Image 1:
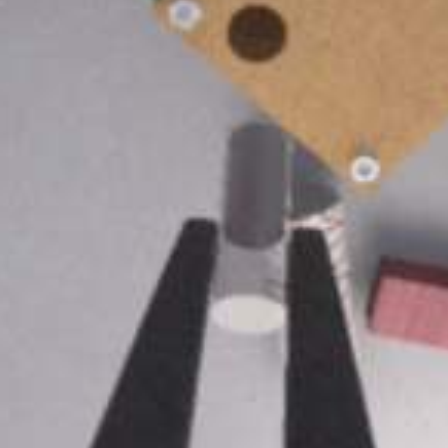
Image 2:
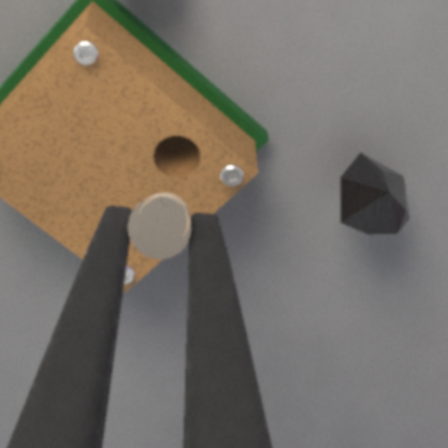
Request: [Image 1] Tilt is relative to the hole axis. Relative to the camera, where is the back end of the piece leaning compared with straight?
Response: Away from the camera
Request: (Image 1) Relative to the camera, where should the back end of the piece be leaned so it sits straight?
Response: Toward the camera
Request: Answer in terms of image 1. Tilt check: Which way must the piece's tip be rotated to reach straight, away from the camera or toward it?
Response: The tip must be rotated 28° away from the camera.
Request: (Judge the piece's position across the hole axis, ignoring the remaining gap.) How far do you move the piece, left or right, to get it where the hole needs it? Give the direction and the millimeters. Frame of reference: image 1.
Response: 2.4 mm left
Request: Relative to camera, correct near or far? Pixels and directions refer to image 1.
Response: Near
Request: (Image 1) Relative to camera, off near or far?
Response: Far
